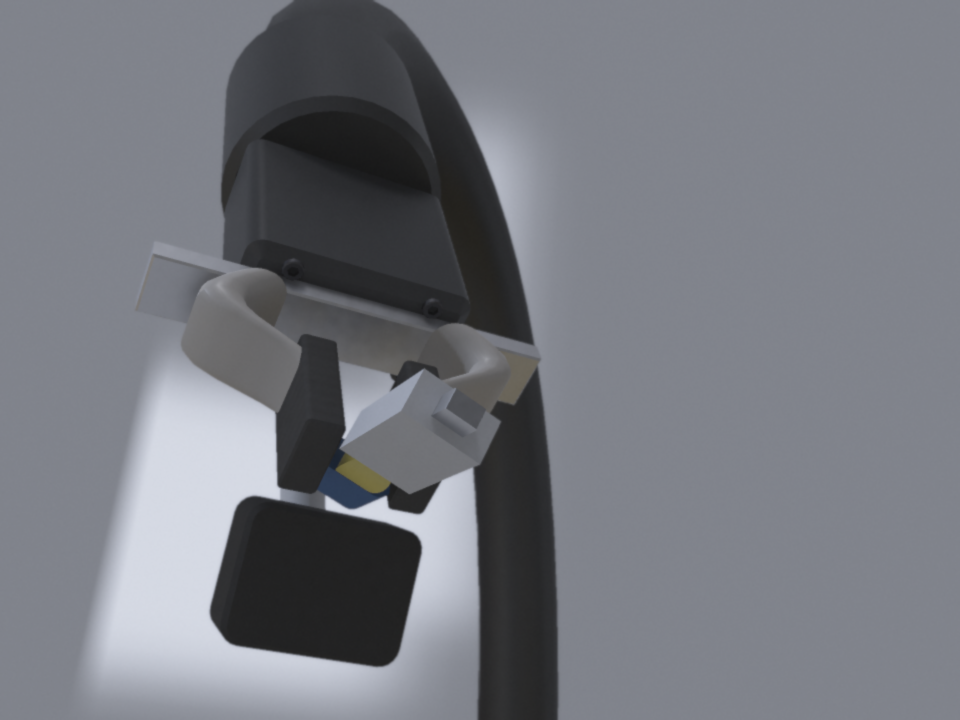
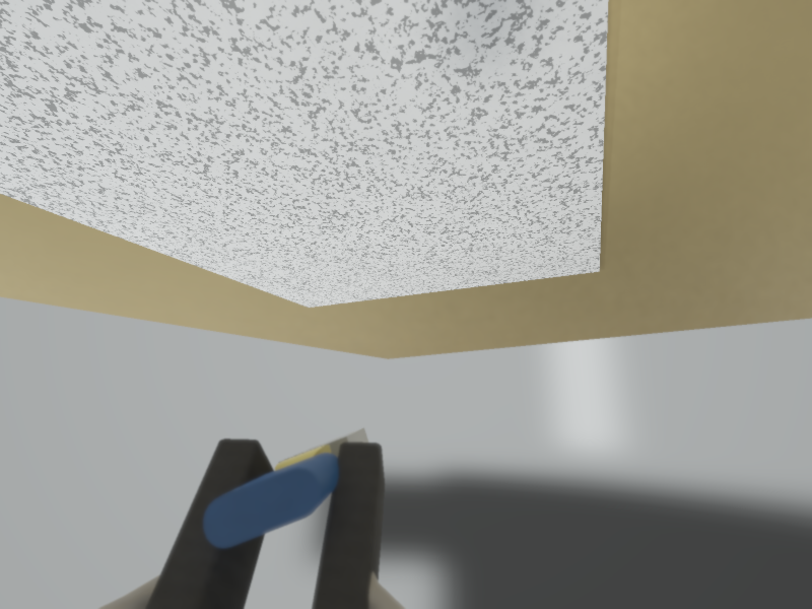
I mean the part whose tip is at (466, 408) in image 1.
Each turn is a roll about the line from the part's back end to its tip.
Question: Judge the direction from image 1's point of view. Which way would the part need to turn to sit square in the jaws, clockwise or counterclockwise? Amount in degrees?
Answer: 21 degrees counterclockwise
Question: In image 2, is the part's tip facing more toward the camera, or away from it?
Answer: Away
